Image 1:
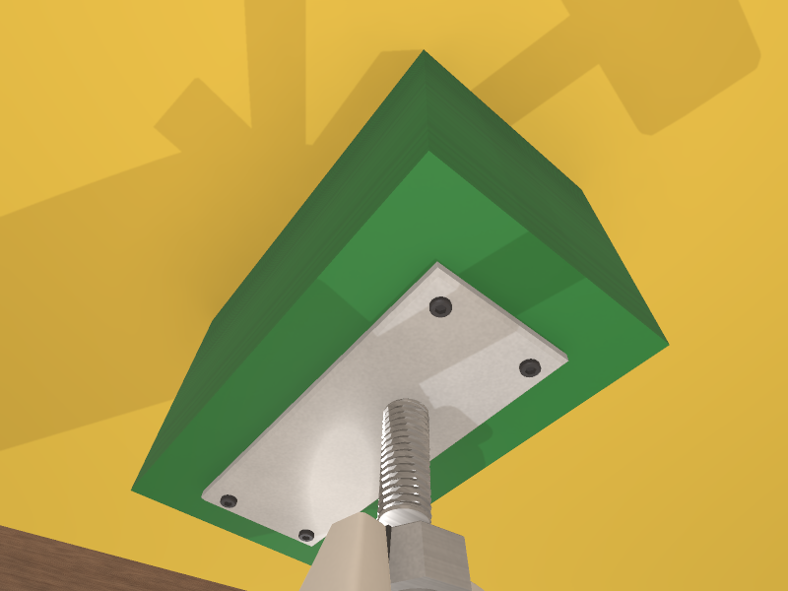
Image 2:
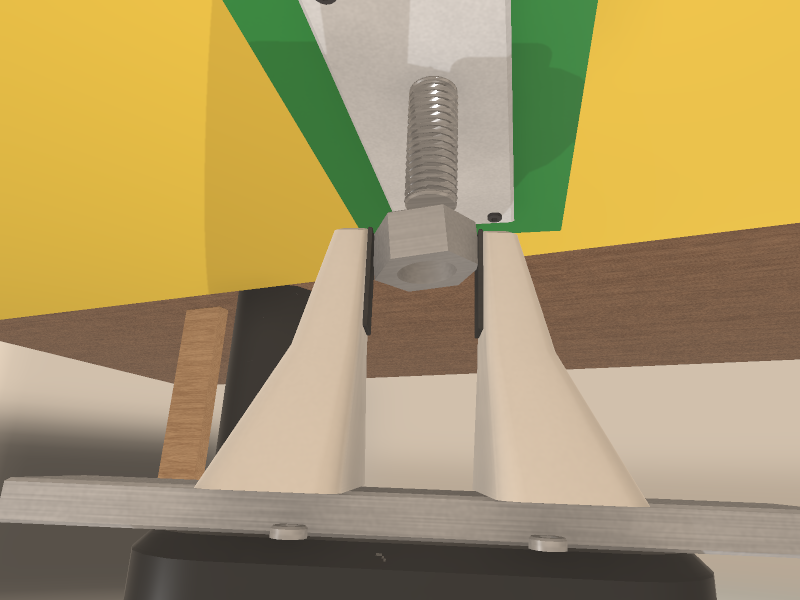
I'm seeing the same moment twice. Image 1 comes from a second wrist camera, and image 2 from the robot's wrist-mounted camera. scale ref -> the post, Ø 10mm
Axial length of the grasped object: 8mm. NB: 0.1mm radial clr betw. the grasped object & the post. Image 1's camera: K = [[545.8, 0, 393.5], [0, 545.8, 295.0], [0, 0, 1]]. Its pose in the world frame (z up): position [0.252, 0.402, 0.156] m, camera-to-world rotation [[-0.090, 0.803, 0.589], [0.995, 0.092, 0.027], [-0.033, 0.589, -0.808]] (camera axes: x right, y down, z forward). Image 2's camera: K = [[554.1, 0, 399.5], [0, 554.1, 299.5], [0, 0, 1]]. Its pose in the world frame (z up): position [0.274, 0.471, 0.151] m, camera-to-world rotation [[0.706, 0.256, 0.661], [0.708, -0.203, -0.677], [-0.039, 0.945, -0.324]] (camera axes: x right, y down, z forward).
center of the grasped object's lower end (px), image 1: x=410, y=546
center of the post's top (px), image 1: x=404, y=523
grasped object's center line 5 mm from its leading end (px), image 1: x=412, y=578
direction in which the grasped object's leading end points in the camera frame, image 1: [-0.04, -0.65, 0.76]
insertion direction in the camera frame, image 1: [0.03, -0.59, 0.81]
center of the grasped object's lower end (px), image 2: x=422, y=228
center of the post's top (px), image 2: x=430, y=206
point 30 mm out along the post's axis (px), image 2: x=426, y=366
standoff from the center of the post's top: 5.9 mm
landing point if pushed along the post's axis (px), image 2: x=423, y=198
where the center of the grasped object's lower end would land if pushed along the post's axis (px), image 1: x=410, y=514

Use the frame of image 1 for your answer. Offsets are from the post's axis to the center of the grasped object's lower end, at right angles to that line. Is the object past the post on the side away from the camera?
No

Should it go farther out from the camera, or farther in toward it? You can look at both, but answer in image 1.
Farther out from the camera, 2.8 mm.

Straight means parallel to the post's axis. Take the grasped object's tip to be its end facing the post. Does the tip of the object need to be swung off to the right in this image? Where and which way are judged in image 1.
Yes.

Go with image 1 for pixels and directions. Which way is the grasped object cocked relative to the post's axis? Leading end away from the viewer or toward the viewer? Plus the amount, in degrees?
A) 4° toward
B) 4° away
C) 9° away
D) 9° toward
A

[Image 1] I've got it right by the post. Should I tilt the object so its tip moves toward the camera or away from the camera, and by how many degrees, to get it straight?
Tip away from the camera, 4°

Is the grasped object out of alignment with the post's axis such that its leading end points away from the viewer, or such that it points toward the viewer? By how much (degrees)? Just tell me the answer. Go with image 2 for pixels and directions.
0°

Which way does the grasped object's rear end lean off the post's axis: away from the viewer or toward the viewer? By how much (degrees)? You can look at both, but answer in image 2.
0°
